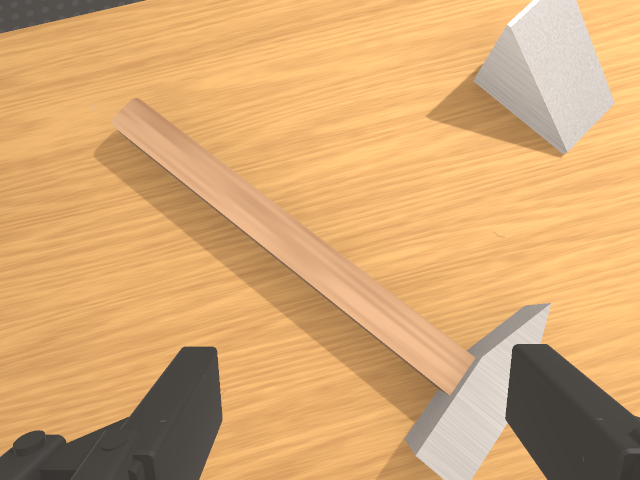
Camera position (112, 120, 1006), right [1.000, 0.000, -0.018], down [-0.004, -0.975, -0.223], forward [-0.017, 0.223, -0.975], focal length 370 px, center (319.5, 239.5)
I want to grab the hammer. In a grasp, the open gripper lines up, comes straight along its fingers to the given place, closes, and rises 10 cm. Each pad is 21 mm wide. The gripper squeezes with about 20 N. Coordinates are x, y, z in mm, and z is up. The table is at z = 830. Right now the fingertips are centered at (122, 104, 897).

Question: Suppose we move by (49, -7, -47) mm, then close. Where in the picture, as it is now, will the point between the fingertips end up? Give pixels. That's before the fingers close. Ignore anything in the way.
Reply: (476, 383)

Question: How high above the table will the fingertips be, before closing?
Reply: 19 mm

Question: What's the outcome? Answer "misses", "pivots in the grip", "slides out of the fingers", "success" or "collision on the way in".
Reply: slides out of the fingers

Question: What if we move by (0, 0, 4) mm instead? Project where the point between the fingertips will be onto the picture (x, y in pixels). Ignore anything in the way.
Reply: (364, 386)

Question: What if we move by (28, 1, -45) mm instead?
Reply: (423, 362)
